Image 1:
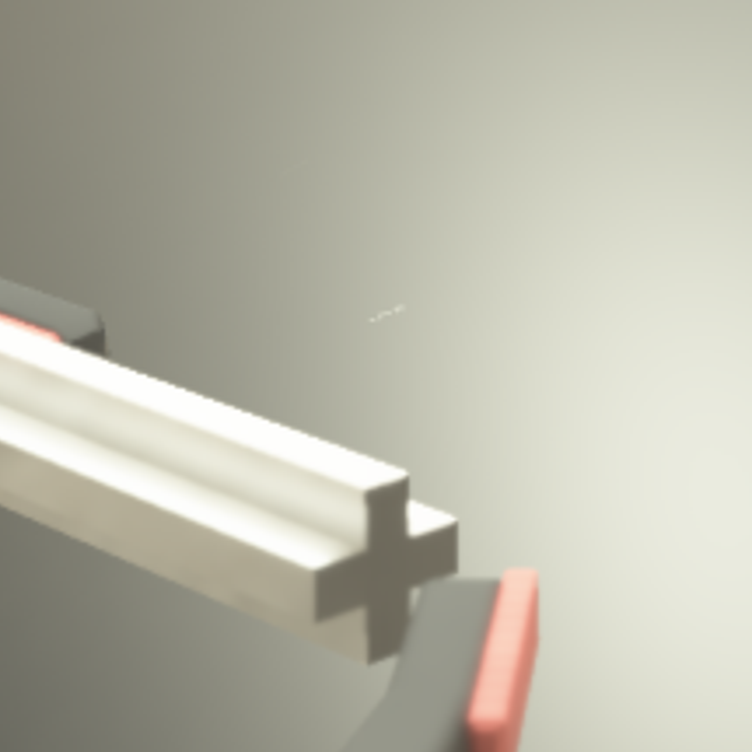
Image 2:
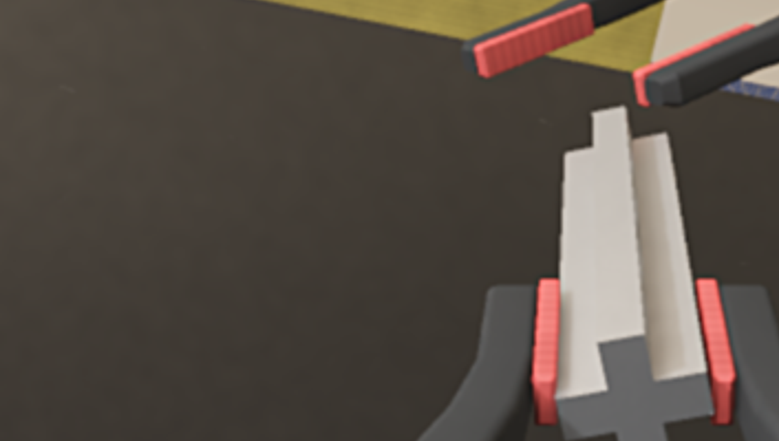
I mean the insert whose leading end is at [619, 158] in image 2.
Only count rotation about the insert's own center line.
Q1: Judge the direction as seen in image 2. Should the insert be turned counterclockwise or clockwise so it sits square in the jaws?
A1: Clockwise
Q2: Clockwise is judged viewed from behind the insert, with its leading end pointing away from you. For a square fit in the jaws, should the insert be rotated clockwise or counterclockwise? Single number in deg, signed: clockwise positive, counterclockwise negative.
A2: 11.6
